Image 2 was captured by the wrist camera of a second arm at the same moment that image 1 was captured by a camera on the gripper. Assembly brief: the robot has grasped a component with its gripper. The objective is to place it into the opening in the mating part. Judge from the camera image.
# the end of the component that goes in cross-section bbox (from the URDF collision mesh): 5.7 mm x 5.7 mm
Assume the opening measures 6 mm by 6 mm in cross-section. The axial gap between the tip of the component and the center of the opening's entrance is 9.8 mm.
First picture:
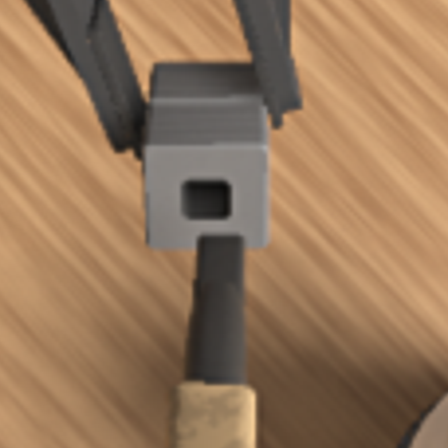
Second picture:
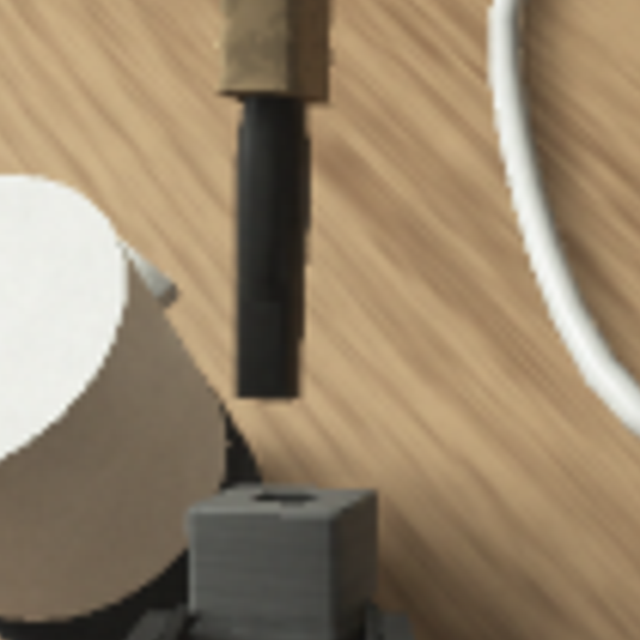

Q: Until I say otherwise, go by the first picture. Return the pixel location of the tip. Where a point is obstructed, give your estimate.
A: (221, 252)

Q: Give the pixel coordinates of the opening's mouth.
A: (206, 200)

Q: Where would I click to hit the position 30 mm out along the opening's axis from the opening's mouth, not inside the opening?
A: (202, 358)

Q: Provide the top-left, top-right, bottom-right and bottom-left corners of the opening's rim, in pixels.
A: (181, 179), (230, 179), (230, 219), (182, 220)

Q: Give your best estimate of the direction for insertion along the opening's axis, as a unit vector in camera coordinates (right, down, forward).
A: [-0.03, -0.60, 0.80]

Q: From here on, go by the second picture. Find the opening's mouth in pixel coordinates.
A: (285, 497)

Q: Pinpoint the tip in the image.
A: (267, 398)

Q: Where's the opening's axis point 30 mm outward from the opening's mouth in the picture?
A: (280, 189)

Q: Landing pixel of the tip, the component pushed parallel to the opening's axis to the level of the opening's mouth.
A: (269, 495)

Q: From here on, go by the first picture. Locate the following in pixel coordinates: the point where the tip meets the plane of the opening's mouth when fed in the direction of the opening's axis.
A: (221, 205)

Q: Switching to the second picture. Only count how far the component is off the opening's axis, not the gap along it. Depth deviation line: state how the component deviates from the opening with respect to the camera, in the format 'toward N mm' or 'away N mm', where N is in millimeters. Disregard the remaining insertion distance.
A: away 1 mm

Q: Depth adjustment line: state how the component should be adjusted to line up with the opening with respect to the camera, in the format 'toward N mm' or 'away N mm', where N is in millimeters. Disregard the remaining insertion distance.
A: toward 1 mm

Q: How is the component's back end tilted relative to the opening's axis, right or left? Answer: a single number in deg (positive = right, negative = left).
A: 2

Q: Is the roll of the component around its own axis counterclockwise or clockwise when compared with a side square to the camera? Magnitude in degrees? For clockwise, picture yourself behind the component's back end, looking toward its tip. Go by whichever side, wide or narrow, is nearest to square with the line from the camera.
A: Can't tell exactly from this view: probably between 48° clockwise and 1° counterclockwise. I'd look again from closer, or from another side.
